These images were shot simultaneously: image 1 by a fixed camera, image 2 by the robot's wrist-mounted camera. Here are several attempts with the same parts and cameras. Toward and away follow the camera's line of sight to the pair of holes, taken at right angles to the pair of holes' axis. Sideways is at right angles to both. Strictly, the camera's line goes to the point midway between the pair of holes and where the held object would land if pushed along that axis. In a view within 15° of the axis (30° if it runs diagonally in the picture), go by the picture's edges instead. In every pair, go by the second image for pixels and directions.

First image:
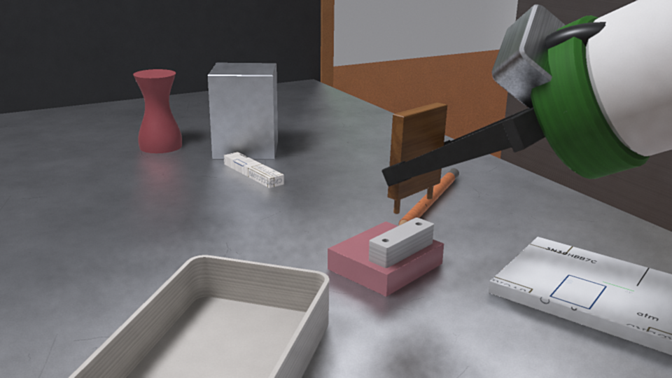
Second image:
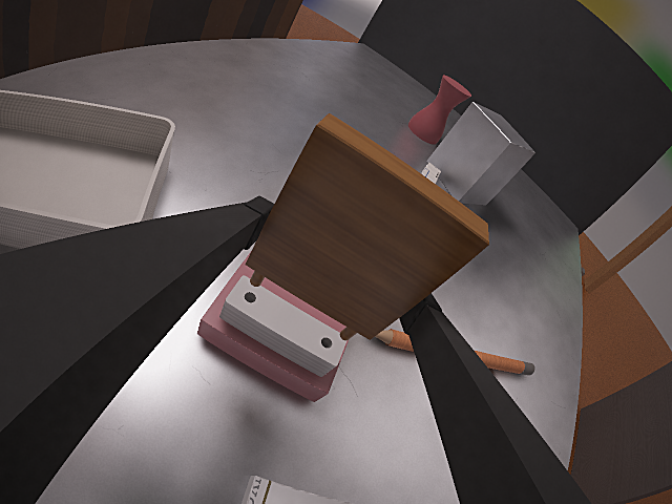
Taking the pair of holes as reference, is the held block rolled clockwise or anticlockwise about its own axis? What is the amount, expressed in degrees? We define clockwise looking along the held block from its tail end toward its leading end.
1° anticlockwise
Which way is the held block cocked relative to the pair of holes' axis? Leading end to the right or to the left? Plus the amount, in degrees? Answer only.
2° left
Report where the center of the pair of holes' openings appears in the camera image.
[288, 320]
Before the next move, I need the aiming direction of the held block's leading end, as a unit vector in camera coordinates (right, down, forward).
[-0.46, 0.58, 0.68]
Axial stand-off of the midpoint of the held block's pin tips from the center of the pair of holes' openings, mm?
22 mm

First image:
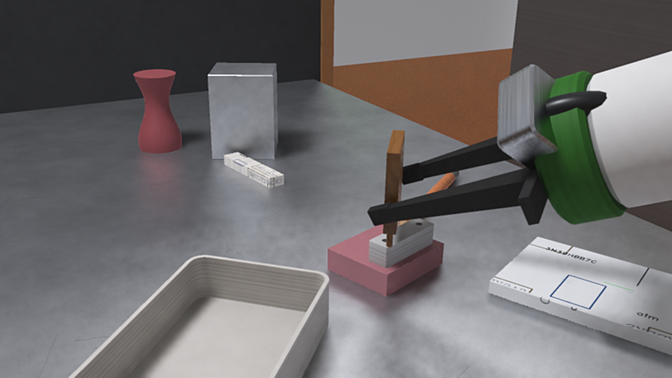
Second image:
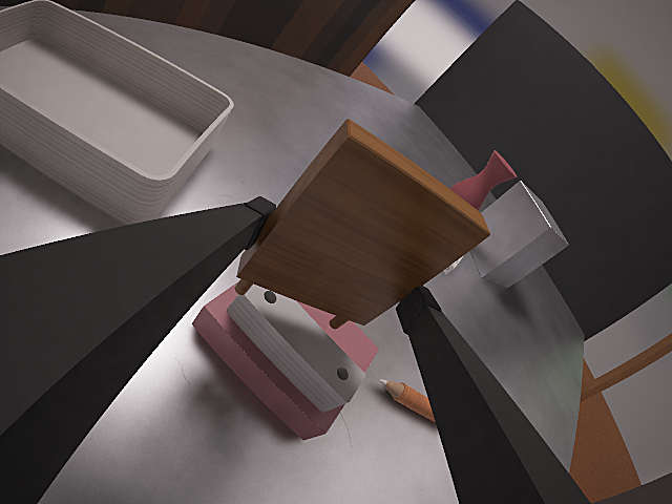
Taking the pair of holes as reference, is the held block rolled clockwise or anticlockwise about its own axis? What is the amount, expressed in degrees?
34° anticlockwise
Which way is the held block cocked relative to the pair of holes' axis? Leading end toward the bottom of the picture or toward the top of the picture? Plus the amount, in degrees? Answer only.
0°
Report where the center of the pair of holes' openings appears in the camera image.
[306, 336]
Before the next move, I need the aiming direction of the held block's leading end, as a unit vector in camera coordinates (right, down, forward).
[-0.58, 0.56, 0.59]
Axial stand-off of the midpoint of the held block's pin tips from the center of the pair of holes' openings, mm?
2 mm

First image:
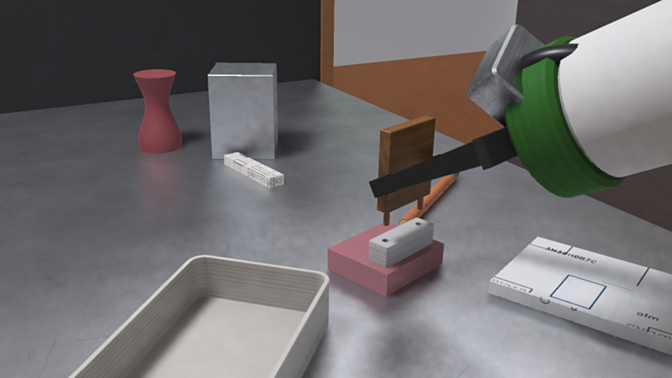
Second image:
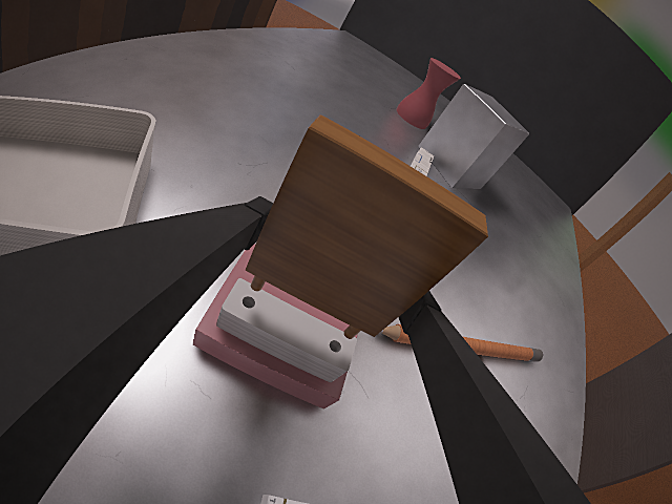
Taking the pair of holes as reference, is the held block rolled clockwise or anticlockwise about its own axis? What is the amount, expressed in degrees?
0°
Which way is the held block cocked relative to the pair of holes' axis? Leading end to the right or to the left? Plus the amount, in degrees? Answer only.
0°
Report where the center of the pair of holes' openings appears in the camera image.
[292, 325]
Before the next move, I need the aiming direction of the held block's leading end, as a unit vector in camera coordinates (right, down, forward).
[-0.43, 0.60, 0.68]
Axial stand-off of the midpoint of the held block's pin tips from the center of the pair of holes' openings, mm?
11 mm

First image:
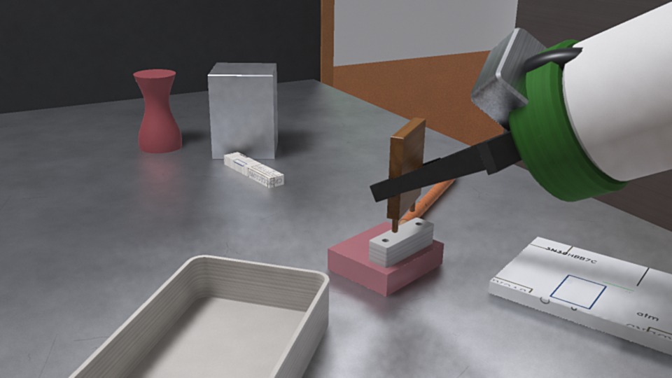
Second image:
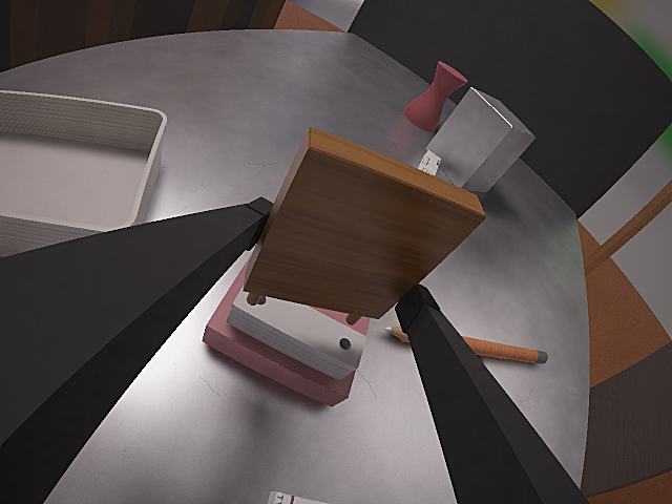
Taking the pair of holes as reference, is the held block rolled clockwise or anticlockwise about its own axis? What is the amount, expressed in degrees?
20° anticlockwise
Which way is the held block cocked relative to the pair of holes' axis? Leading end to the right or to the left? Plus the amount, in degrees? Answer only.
0°
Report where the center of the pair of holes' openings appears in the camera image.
[303, 322]
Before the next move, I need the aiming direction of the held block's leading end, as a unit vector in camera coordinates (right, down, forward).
[-0.43, 0.60, 0.68]
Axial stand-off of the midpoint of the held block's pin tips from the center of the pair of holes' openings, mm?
10 mm
